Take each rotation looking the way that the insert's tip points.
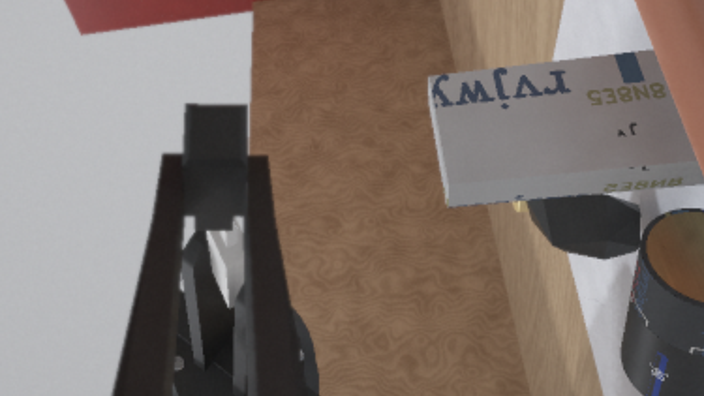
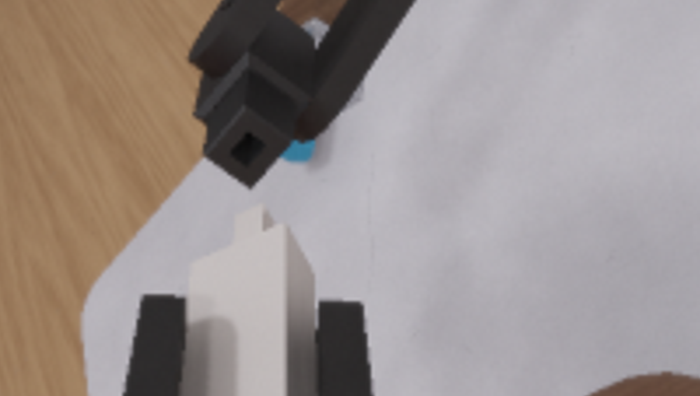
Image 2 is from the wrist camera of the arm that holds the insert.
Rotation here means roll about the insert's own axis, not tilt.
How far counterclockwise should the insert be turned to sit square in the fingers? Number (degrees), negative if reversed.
-29

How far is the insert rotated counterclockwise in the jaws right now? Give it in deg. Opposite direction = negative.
29
